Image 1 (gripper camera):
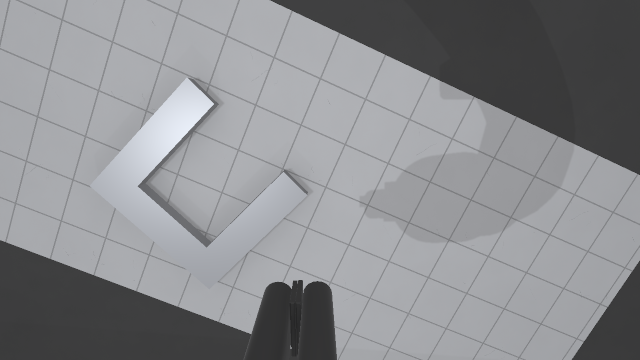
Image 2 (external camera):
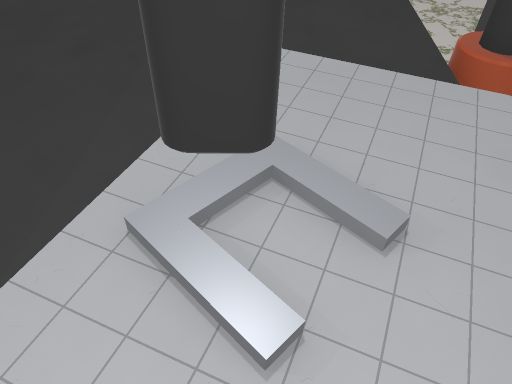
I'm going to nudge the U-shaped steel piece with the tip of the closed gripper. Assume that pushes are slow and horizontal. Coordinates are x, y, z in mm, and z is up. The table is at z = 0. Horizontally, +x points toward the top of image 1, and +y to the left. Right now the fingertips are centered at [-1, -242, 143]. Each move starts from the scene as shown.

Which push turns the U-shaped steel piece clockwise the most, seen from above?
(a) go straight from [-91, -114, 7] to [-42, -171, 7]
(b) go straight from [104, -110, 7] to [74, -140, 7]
(b)
